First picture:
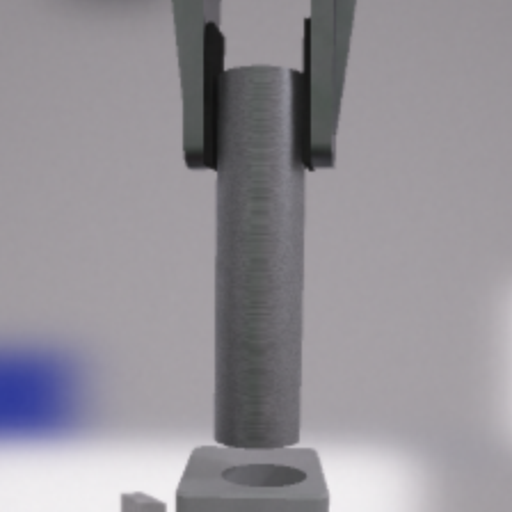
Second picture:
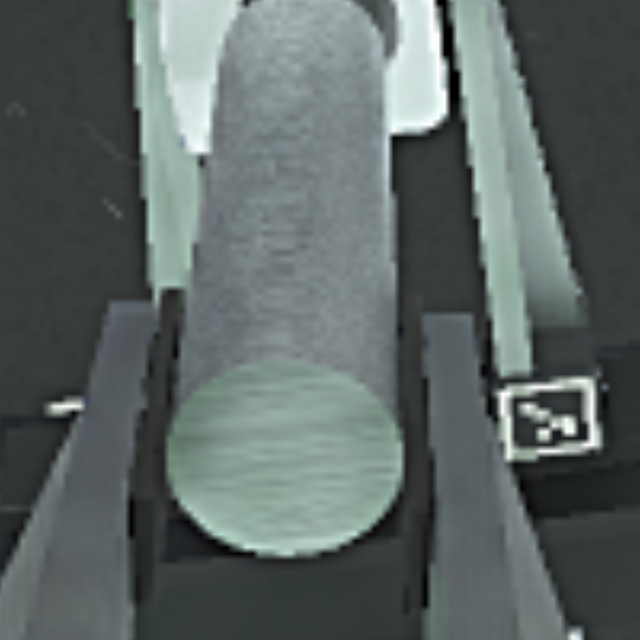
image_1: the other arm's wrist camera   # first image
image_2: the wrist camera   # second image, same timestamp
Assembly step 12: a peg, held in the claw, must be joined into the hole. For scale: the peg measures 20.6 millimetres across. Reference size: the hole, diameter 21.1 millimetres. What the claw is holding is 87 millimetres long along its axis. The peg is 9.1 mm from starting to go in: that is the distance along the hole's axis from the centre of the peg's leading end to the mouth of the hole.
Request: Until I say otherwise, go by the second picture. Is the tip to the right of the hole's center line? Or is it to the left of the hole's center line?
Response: left
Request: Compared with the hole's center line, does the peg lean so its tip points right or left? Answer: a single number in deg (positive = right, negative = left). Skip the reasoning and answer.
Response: 0
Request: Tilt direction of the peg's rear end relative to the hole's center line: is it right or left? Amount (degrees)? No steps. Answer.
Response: 0°
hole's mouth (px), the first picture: (263, 474)
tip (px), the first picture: (256, 439)
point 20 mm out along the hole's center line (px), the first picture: (265, 394)
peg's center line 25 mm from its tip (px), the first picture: (258, 335)
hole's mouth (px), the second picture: (317, 29)
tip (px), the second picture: (302, 63)
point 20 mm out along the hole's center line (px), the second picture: (315, 93)
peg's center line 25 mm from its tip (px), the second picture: (298, 151)
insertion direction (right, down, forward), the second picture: [0.03, -0.34, 0.94]
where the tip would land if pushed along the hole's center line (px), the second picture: (304, 35)
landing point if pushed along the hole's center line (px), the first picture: (256, 475)
